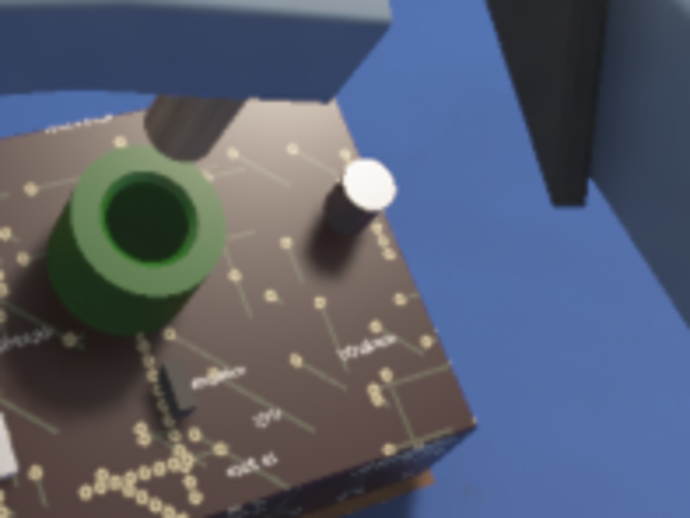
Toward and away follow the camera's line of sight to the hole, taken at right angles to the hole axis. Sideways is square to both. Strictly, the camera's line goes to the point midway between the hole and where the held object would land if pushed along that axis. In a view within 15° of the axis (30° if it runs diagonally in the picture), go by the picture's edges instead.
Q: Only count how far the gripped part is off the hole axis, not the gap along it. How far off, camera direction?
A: 2 mm too close to the camera.
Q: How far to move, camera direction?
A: 2 mm away from the camera.
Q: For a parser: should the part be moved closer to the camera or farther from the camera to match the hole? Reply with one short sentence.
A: It should be moved farther from the camera.
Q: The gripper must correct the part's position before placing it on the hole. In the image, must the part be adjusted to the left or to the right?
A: To the right
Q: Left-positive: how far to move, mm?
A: -3 mm
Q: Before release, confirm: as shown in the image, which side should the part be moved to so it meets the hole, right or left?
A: Right
